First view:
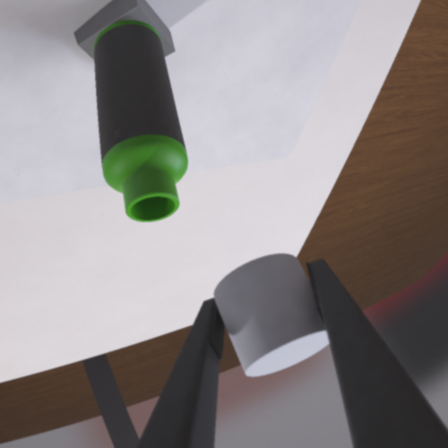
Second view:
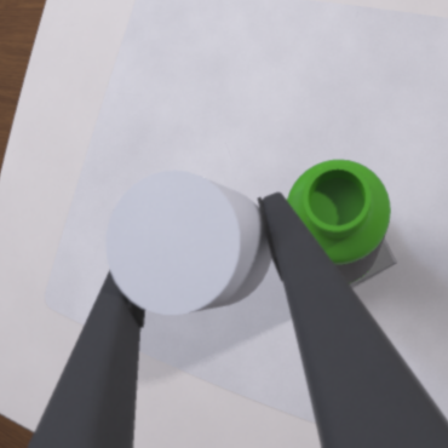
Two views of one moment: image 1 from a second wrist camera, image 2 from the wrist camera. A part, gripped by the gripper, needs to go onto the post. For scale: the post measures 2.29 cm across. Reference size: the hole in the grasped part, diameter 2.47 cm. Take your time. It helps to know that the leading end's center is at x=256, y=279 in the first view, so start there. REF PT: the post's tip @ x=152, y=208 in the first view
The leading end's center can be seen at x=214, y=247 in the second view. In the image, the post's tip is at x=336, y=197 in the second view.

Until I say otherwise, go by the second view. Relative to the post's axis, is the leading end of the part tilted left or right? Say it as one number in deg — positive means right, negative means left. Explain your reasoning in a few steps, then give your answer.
Leading end at x=214, y=247
20 mm back along its center line: x=183, y=243
If it were straight, that would be at x=194, y=233
The difference has a component of 10.9 px left
At about 4.54 px/mm, that's 10.9 / 4.54 = 2.4 mm
Its rear end leans asin(2.4 / 20) = 7° that way, so its leading end points right
Answer: 7
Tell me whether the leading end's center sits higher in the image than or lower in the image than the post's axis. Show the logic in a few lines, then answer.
Leading end at x=214, y=247, post at x=336, y=197
Gap along the axis ≈ 47.2 mm
Pushed straight on, it lands at x=245, y=269
Its miss has a component of 64.5 px down in the image
Scale that way ≈ 3.05 px/mm
Offset = 64.5 / 3.05 = 21.1 mm
Answer: Lower
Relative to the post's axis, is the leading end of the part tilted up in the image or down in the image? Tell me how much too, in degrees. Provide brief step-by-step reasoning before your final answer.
Leading end at x=214, y=247
20 mm back along its center line: x=183, y=243
If it were straight, that would be at x=194, y=233
The difference has a component of 10.0 px down in the image
At about 4.58 px/mm, that's 10.0 / 4.58 = 2.2 mm
Its rear end leans asin(2.2 / 20) = 6° that way, so its leading end points up in the image
Answer: Up, 6°
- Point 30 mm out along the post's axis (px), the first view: x=165, y=275
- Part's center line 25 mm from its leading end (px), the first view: x=288, y=347
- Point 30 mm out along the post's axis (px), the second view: x=334, y=172
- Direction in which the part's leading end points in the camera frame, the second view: [0.39, 0.25, 0.88]
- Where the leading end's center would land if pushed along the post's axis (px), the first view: x=221, y=162
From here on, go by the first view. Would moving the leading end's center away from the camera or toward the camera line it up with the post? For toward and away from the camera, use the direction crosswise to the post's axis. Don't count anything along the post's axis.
Away
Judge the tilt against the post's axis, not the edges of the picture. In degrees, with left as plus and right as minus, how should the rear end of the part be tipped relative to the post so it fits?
+7°
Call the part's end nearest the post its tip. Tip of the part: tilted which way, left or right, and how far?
7° to the left
